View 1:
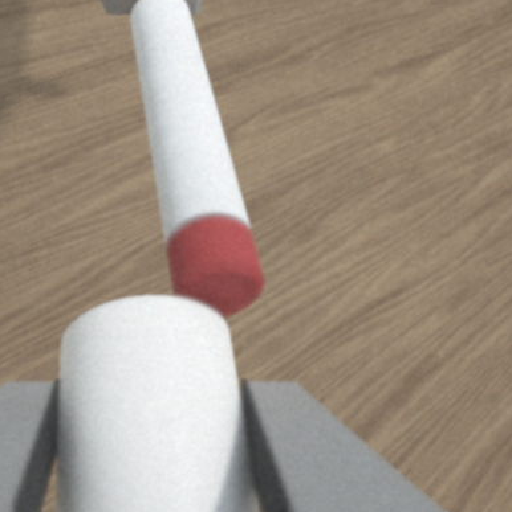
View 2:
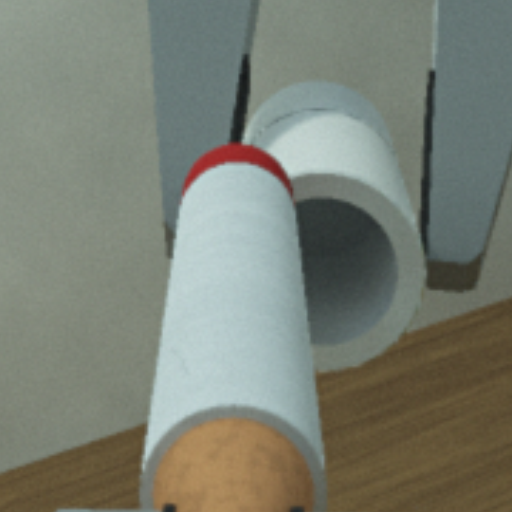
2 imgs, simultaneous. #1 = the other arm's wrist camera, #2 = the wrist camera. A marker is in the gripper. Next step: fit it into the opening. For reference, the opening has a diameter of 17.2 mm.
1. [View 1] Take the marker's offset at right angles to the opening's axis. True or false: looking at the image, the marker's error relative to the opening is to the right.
True

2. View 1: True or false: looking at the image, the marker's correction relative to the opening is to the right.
False

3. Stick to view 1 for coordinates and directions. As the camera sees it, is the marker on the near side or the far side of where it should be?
the near side

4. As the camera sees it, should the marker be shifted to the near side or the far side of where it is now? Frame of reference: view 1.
the far side

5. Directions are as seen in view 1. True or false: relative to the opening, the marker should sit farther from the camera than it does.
True

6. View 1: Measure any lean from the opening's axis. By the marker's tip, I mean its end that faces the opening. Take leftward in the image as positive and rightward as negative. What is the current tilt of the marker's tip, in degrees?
-2.6°

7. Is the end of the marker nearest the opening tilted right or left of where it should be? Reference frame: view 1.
right

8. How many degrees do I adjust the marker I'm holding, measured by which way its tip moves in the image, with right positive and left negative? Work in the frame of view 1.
-2.6°

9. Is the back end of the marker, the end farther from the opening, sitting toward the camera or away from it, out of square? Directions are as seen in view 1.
Away from it

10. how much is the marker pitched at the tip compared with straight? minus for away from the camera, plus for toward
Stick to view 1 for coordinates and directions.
+2.2°
